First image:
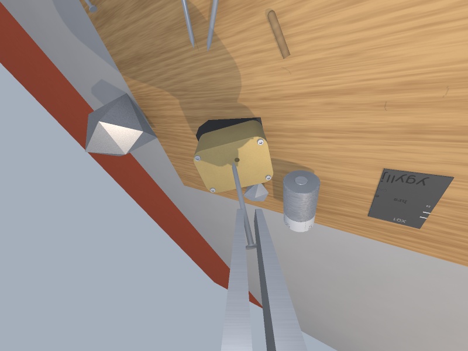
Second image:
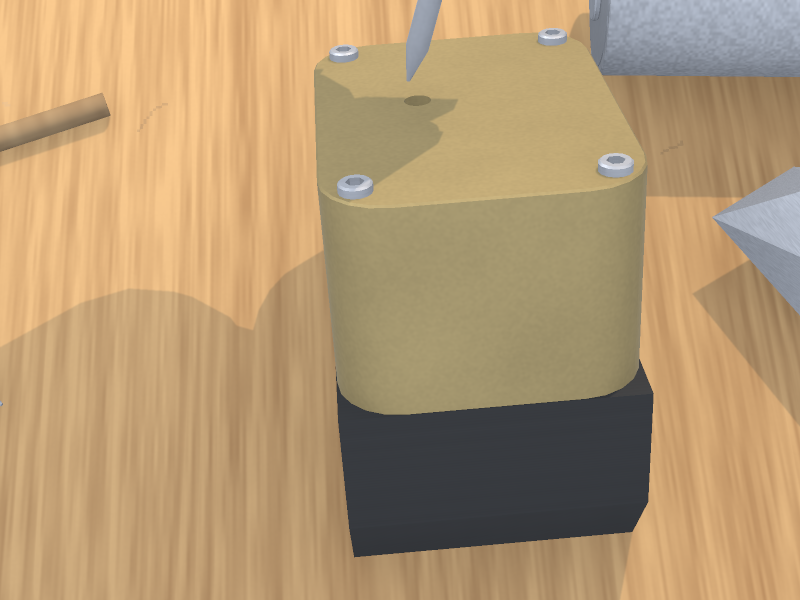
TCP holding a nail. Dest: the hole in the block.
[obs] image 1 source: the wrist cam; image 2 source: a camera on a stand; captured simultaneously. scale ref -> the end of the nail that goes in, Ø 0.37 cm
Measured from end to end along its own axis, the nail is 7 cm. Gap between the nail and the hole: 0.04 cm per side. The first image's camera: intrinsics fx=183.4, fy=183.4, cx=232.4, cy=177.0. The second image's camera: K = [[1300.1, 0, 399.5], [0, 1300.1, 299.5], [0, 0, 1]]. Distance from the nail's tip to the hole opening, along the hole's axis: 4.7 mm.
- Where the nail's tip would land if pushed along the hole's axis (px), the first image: [233, 159]
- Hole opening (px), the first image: [237, 160]
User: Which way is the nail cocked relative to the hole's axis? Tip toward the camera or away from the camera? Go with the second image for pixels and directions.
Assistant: Toward
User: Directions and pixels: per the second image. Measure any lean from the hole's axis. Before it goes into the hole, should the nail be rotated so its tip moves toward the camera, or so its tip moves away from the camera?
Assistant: It should be rotated so its tip moves away from the camera.
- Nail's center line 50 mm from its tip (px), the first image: [245, 217]
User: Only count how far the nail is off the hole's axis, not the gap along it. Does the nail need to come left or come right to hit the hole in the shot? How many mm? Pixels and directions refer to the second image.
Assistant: Right, 1.3 mm
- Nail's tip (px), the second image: [408, 81]
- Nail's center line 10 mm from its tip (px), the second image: [424, 20]
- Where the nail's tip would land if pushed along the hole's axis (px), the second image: [409, 108]
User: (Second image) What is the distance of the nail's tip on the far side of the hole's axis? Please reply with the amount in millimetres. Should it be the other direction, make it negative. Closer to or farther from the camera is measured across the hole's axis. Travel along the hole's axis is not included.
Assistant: -3.2
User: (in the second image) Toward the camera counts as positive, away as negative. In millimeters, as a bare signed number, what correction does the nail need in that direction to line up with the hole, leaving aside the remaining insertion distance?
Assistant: -3.2
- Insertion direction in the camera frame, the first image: [0.00, -0.61, 0.79]
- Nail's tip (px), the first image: [233, 162]
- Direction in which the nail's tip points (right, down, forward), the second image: [-0.25, 0.88, 0.41]
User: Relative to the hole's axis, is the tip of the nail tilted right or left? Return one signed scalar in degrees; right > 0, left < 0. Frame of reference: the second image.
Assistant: -18
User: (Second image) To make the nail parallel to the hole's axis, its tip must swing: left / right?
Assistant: Right
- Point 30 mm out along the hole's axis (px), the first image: [237, 181]
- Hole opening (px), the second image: [417, 100]
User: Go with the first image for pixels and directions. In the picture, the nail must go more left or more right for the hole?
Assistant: More right
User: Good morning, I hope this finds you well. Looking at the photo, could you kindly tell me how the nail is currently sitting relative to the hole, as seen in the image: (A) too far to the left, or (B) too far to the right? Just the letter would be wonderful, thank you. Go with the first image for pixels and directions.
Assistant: A
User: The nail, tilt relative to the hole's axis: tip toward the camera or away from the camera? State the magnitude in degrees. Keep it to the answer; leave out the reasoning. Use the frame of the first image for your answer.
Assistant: Toward, 17 degrees
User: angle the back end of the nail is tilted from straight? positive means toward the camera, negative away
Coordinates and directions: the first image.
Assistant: -17°
